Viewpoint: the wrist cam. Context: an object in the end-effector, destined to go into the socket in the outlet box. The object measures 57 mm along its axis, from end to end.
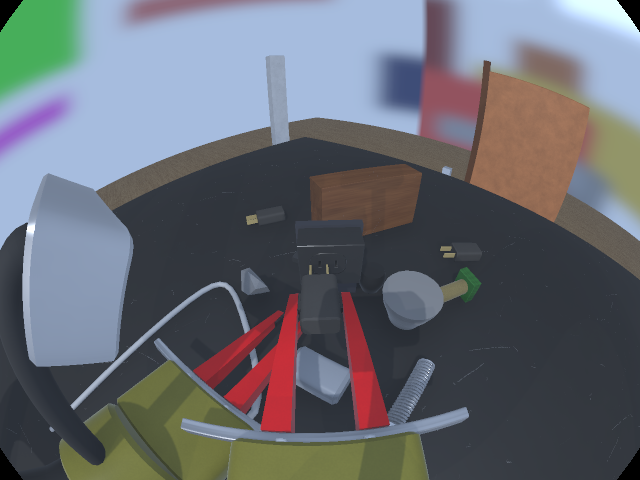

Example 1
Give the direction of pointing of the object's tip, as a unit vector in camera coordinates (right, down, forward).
[-0.03, -0.52, 0.85]
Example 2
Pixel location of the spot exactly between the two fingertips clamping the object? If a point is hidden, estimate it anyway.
[319, 295]
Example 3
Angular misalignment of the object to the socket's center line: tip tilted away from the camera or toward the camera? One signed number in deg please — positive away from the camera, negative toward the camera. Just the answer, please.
6
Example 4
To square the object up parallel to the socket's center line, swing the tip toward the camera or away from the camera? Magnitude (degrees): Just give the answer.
Toward, 6°
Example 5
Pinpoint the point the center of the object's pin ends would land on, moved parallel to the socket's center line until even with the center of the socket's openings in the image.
[318, 265]
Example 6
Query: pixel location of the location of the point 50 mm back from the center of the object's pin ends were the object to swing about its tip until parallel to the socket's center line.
[319, 323]
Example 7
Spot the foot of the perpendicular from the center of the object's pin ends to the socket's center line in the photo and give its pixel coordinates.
[328, 266]
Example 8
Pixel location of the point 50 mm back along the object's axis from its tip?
[320, 318]
